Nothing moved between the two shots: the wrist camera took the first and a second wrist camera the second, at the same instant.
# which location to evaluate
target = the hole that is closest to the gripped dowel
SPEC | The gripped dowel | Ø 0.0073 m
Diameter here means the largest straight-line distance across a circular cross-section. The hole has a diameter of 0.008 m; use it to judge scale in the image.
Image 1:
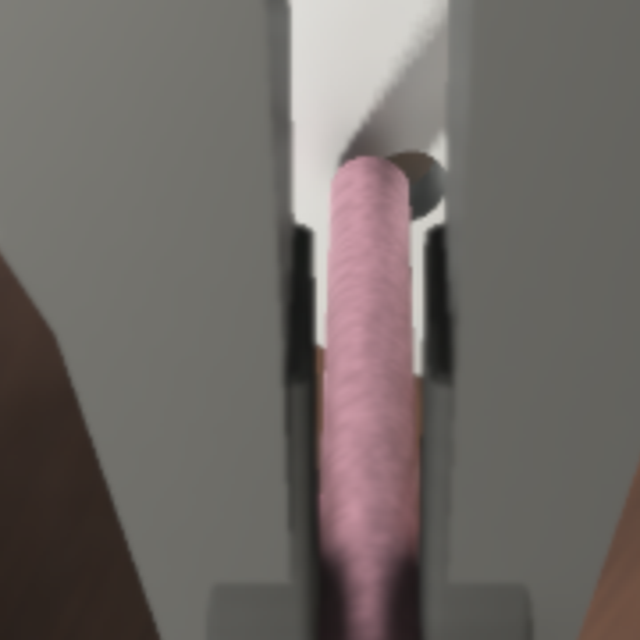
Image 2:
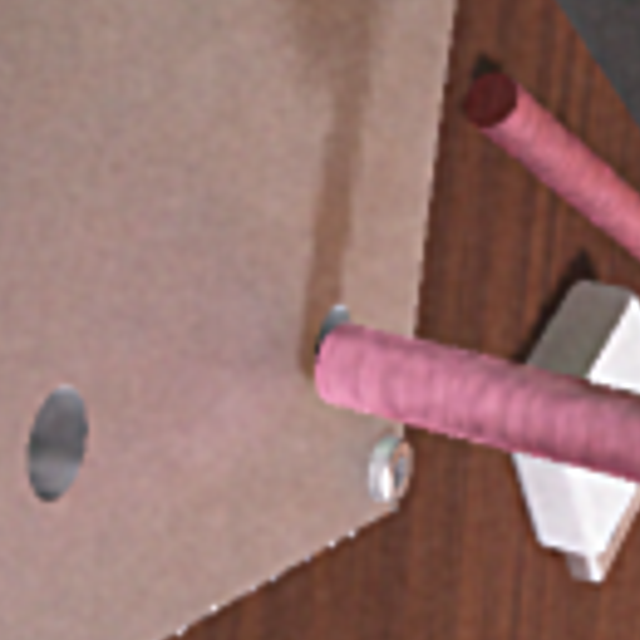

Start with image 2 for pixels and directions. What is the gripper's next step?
Tilt the gripped dowel's rear end 3° toward the top of the picture and 12° to the far side, pivoting on its leading end. Shift the gripped dowel 1 mm toward the top of the picture and 4 mm to the far side. Then slide it straight in.
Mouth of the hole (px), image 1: (405, 187)
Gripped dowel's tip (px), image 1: (369, 192)
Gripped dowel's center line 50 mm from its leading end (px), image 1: (369, 530)
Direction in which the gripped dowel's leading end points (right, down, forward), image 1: [0.00, -0.63, 0.77]
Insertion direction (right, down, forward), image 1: [-0.20, -0.70, 0.69]
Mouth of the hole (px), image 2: (333, 348)
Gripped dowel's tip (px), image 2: (341, 363)
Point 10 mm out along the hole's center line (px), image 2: (433, 367)
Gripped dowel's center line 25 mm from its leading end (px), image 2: (581, 423)
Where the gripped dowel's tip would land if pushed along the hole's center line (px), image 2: (311, 357)
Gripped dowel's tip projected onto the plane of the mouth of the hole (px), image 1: (363, 174)
